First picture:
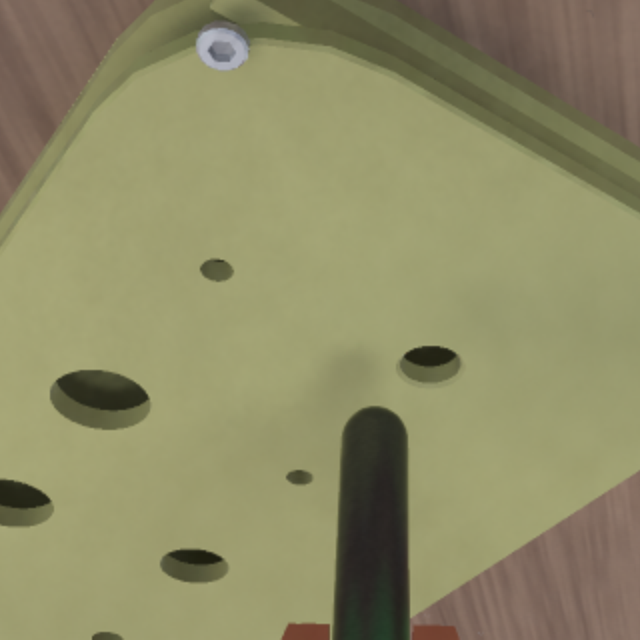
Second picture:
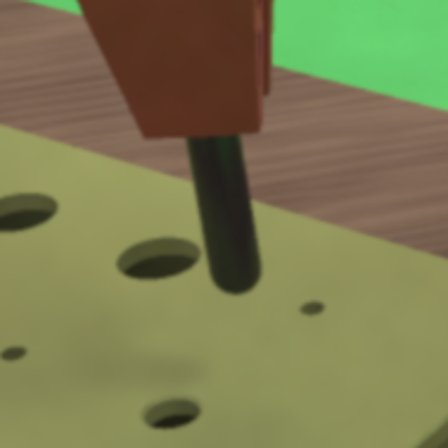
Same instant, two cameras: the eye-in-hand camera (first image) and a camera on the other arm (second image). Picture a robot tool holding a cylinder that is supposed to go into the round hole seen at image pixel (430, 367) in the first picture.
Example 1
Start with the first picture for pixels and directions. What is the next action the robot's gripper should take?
Shift the cylinder 6 mm to the right and 10 mm further from the camera. Then guide it straight in.
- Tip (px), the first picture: (375, 412)
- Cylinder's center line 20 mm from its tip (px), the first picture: (371, 618)
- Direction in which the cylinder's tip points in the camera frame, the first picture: [0.01, -0.67, 0.75]
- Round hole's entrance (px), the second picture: (171, 411)
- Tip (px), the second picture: (239, 291)
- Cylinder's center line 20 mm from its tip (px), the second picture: (213, 140)
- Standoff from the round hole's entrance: 13 mm
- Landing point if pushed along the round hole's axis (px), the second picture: (254, 379)
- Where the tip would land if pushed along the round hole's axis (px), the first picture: (377, 310)
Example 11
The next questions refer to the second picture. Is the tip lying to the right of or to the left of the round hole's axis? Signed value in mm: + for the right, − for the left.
10
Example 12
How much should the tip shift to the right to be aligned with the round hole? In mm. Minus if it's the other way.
-10
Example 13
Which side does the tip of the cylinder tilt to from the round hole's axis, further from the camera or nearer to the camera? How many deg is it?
0.0°
